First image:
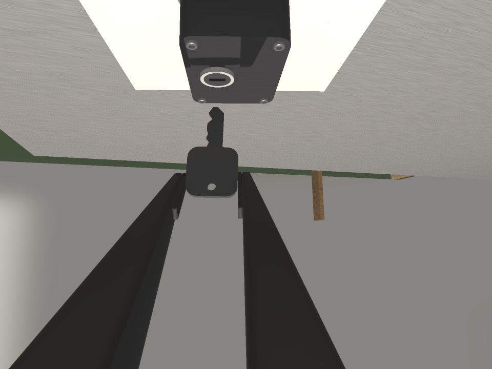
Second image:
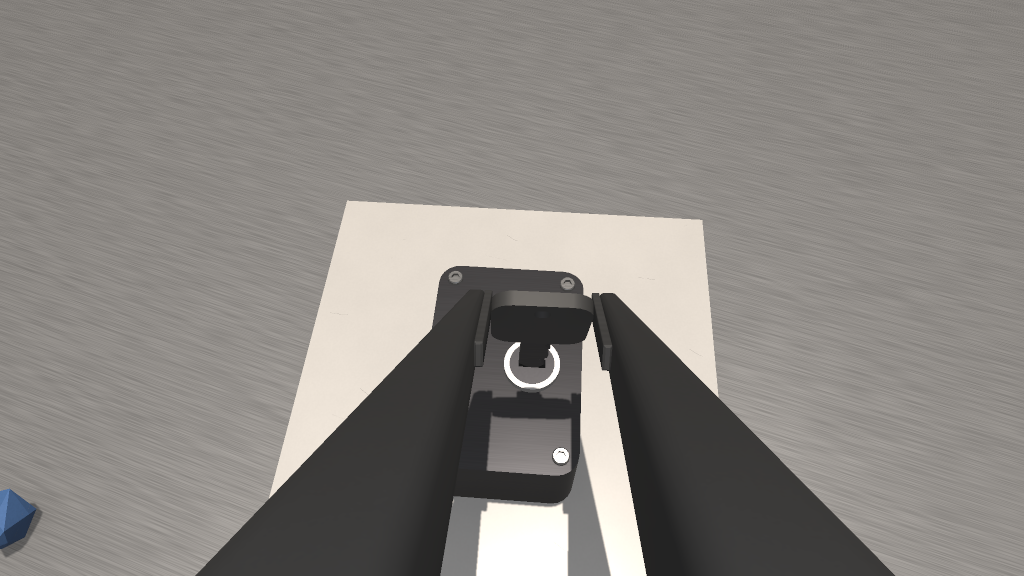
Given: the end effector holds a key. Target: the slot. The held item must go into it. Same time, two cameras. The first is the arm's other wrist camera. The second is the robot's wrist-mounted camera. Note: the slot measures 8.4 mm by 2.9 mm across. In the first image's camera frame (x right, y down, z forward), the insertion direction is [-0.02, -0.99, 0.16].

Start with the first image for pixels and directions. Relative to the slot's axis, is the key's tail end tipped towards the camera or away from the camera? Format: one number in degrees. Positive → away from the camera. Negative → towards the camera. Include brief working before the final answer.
If it were straight, the key would be seen about 68° from end-on
It's seen about 62° from end-on
Its tail end leans 68 - 62 = 6° towards the camera, so its tip points away from the camera
=> -6
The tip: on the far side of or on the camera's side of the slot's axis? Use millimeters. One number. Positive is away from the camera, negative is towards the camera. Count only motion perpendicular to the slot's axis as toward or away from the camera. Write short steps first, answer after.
The first image: tip at (215, 108), slot at (217, 79)
The second image: tip at (532, 362), slot at (532, 363)
Let g be the gap along the axis, d the offset away from the first image's camera, and s the offset to the right in the first image
s ≈ -0.7 mm
In the first image it looks 13.1 mm out along the axis: 0.89 g + 0.45 d = 13.1
In the second image it looks 0.1 mm out along the axis: 0.42 g + 0.9 d + 0.05 s = 0.1
Solving: g = 19.2 mm, d = -8.8 mm
=> -8.8
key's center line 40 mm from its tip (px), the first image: (211, 189)
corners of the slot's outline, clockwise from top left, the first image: (208, 78), (225, 78), (225, 81), (209, 81)
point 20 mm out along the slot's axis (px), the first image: (217, 116)
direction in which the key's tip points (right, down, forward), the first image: [0.03, -0.96, 0.27]
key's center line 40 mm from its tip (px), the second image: (542, 305)
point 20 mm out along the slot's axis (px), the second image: (533, 333)
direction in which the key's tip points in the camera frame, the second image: [-0.03, 0.42, 0.91]
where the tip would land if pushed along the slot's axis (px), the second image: (531, 389)
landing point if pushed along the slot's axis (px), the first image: (215, 71)
